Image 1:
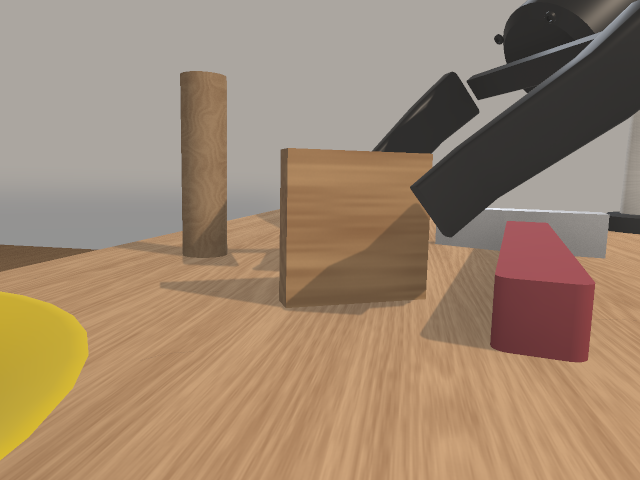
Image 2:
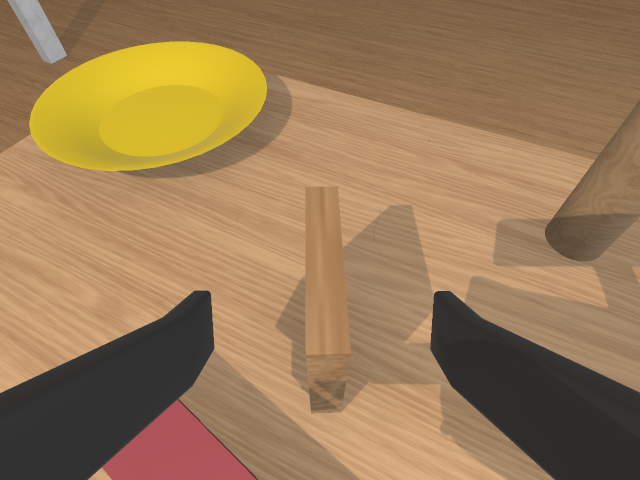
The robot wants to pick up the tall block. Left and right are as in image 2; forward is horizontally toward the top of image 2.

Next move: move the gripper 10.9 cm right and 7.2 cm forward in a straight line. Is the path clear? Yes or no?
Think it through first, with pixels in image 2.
Path of the gripper's tip: [322, 322] to [554, 178]
Height above the table: 4.2 cm to 4.2 cm
After 4.0 cm, a finger hits the tall block at [307, 243].
Answer: No
